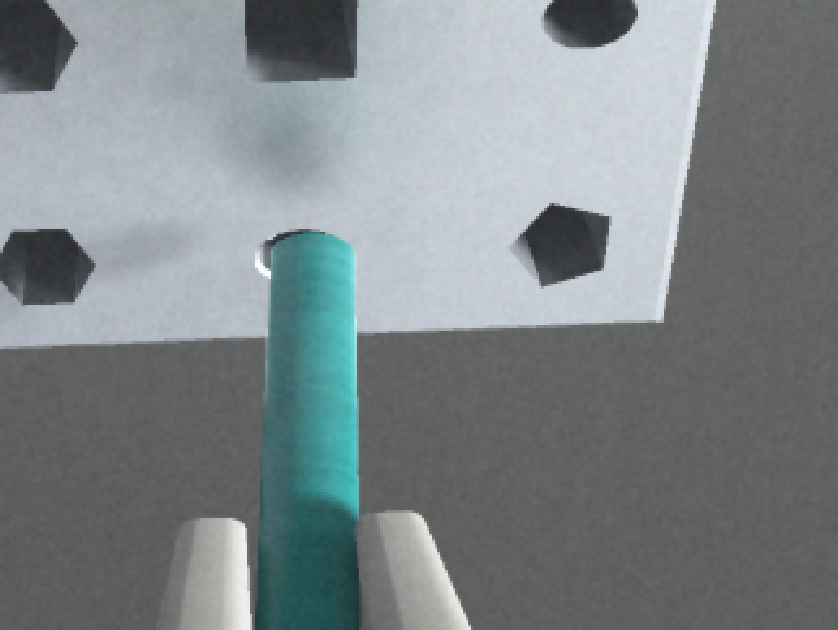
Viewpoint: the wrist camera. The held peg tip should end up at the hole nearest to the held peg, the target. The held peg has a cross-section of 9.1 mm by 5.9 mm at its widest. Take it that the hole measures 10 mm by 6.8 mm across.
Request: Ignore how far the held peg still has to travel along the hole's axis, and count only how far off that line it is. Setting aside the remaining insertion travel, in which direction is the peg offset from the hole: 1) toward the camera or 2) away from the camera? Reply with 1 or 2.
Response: 1
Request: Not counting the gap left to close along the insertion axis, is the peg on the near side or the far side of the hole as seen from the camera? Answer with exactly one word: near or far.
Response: near
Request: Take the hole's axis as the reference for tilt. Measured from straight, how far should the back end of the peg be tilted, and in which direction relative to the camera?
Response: 5°, toward the camera
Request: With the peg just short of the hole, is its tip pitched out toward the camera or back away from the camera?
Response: Out toward the camera
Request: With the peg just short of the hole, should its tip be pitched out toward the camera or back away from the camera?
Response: Back away from the camera
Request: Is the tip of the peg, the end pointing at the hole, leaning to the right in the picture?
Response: Yes
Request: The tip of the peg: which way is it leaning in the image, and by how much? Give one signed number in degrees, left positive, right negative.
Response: -5°
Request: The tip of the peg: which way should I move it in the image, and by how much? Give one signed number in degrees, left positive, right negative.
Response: 5°
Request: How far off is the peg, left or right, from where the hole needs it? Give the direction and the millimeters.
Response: 1.3 mm right
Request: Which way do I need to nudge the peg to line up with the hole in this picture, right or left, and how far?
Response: Left, 1.3 mm
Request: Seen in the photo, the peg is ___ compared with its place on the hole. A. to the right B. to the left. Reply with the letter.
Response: A
